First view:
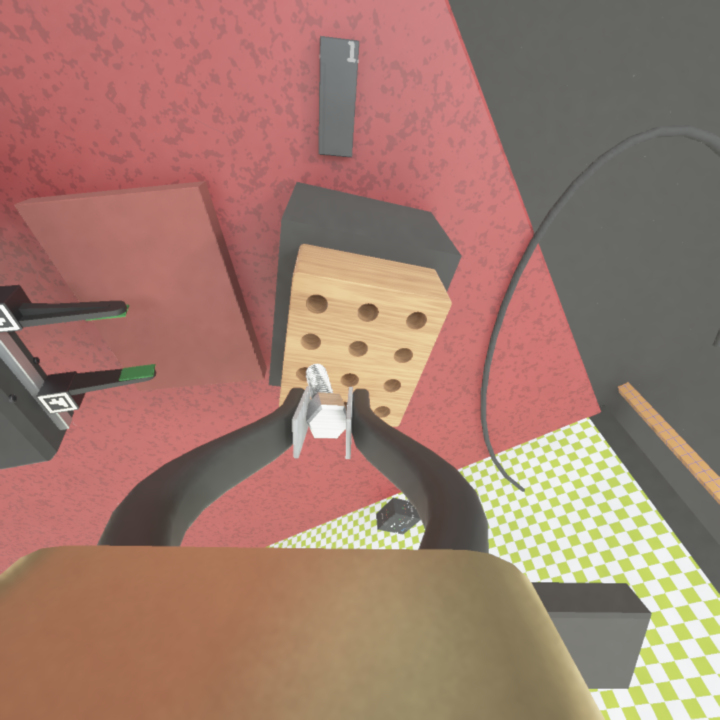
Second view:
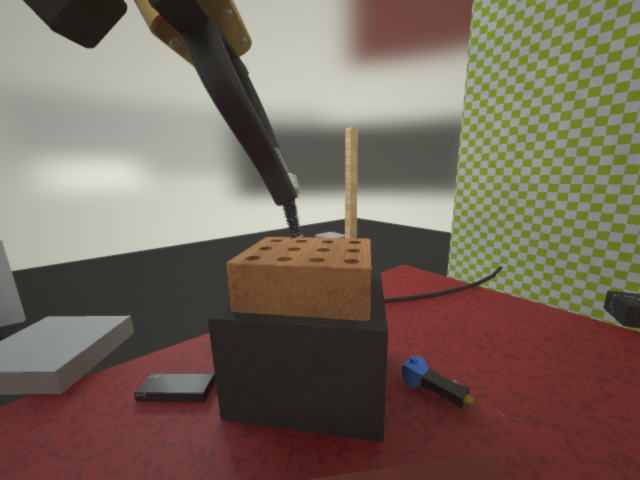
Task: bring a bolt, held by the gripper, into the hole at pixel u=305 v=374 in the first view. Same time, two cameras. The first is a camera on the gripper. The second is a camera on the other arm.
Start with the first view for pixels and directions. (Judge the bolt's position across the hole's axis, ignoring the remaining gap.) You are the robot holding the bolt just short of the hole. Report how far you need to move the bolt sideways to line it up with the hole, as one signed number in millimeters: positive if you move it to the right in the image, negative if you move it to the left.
-5.2 mm
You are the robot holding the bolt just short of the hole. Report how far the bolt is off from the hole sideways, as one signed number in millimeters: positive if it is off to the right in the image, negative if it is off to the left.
+5.2 mm
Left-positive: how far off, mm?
-5.2 mm
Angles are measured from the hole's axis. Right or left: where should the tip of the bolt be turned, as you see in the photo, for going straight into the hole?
right
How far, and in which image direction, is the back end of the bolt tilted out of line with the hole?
9° to the right
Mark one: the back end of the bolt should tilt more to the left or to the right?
left
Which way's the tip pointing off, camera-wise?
Away from the camera.
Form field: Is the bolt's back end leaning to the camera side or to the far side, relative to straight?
The back end leans 13° to the camera side.
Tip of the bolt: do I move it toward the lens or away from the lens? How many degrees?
Toward the lens, 13°
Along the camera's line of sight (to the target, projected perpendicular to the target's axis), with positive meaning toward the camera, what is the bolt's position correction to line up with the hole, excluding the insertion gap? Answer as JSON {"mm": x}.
{"mm": -14.0}
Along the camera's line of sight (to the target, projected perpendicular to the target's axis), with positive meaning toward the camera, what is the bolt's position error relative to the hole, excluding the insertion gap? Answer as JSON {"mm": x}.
{"mm": 14.0}
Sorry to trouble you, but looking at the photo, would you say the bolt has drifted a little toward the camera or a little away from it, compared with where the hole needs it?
toward
